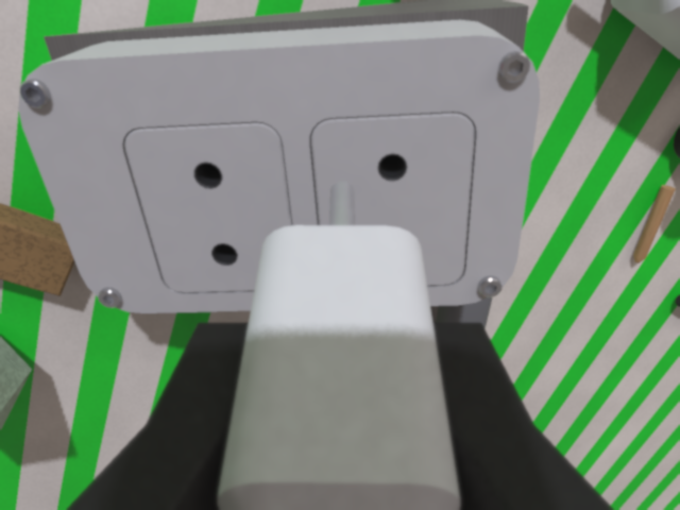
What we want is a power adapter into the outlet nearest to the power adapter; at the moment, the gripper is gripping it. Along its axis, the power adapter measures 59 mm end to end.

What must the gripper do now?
Tilt the power adapter's back end 12 degrees nearer to the camera, pivoting on its leading end. Twist it 4 degrees anticlockwise, as seen from its back end. Shift the power adapter 10.4 mm to the right. Then push it straight in.
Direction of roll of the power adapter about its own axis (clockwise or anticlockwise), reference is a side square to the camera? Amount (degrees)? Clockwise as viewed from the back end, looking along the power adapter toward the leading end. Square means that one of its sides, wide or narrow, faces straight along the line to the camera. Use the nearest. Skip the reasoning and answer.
0 degrees
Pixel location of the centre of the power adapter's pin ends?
[342, 228]
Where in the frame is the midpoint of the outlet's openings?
[392, 210]
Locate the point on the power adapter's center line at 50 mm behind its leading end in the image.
[339, 484]
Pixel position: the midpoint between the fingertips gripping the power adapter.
[339, 374]
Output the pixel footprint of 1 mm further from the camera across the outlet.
4.3
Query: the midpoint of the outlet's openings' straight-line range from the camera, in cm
10.8 cm
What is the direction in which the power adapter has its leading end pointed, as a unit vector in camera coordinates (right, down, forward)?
[0.01, -0.69, 0.72]
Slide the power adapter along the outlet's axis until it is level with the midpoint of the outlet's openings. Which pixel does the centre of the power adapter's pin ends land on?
[343, 211]
